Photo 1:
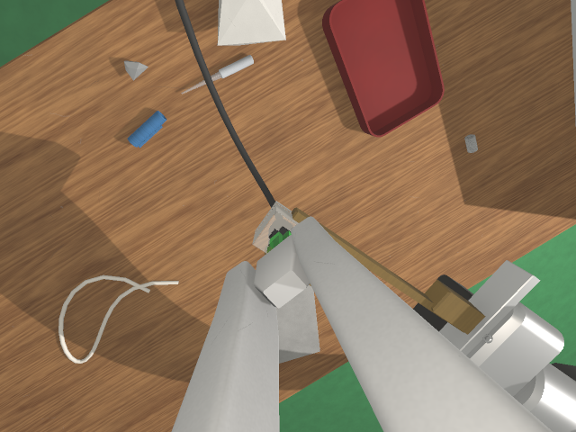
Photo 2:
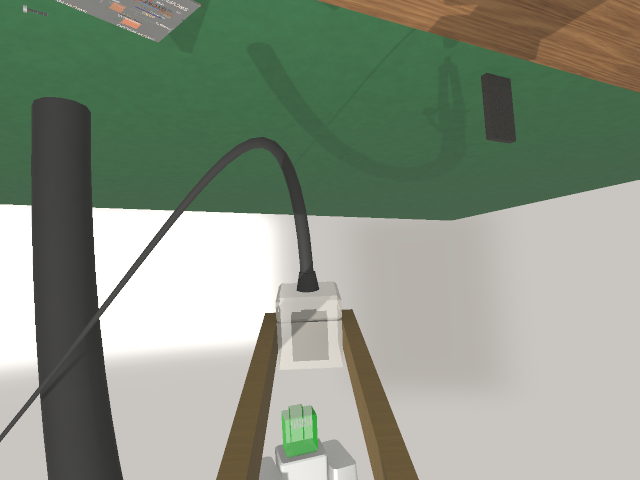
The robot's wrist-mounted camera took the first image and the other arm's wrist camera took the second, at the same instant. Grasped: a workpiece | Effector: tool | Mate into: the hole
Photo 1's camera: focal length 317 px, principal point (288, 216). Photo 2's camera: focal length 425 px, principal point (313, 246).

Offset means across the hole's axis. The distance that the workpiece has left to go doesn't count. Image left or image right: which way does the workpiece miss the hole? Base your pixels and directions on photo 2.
Image left

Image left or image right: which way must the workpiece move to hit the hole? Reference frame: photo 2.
Image right

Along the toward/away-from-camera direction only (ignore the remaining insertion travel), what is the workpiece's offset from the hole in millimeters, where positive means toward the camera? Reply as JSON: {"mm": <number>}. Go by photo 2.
{"mm": -3}

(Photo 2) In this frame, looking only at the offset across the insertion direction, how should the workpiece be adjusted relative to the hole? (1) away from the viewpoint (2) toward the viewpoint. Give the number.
2

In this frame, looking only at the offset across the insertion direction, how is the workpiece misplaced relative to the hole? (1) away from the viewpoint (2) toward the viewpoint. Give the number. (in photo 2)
1
